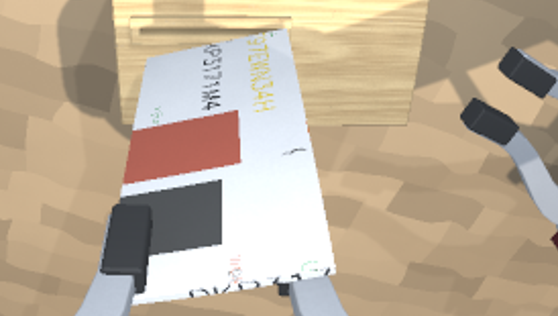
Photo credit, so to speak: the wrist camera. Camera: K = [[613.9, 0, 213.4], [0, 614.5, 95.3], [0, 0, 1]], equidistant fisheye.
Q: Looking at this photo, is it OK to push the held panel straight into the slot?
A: No. Tilt the held panel's tail end 2° nearer to the camera, pivoting on its tip. Turn it 14° clockwise, as seen from its tail end. Shift the held panel 1.9 mm to the left and 1.7 mm nearer to the camera. Then slide it straight in.
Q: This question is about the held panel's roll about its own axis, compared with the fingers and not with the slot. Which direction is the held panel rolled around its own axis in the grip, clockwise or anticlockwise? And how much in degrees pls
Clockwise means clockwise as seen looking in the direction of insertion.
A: Anticlockwise, 14°
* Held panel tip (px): [216, 45]
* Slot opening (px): [210, 31]
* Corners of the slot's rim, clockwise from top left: [139, 27], [281, 28], [281, 36], [139, 35]
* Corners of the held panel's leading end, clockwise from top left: [146, 58], [286, 27], [287, 33], [148, 63]
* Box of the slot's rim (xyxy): [139, 27, 281, 36]
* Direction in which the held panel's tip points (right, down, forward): [0.00, -0.54, 0.84]
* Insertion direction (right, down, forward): [0.00, -0.51, 0.86]
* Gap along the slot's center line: 6.8 mm
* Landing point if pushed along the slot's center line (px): [216, 36]
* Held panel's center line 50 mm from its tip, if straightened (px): [217, 135]
